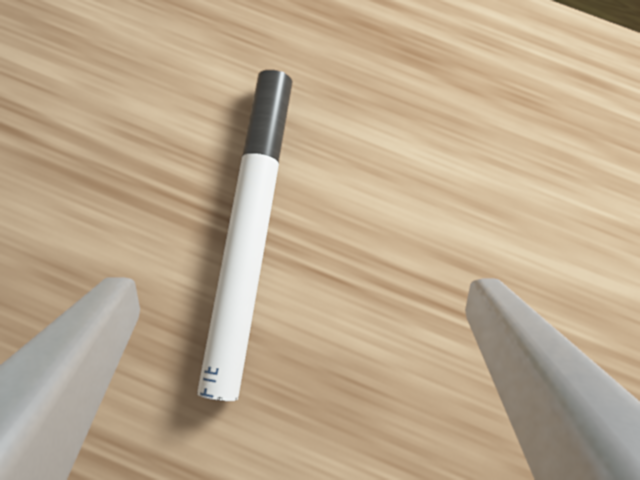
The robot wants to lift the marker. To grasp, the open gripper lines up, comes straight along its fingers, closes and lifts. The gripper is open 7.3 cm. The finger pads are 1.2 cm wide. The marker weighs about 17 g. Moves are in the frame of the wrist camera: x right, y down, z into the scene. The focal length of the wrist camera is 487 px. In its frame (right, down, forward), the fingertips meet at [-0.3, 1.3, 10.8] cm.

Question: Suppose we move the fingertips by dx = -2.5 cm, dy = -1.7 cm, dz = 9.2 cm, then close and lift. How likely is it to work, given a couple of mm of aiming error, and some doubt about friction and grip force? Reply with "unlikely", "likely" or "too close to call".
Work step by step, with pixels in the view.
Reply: Open fingertips: [161, 228] and [339, 229]
Their height above the table: 1.5 cm
Way in: clear.
The fingers overlap it by 0.6 cm from their tips.
They meet a corner or a slope.
That's too steep for friction to hold.
Answer: unlikely

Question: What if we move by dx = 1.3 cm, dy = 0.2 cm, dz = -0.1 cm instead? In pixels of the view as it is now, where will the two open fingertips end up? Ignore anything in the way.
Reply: [194, 306] and [526, 307]

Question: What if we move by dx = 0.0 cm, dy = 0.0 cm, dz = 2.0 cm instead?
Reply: [166, 287] and [444, 288]

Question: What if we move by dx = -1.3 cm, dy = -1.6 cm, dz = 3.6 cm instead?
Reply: [139, 228] and [388, 230]
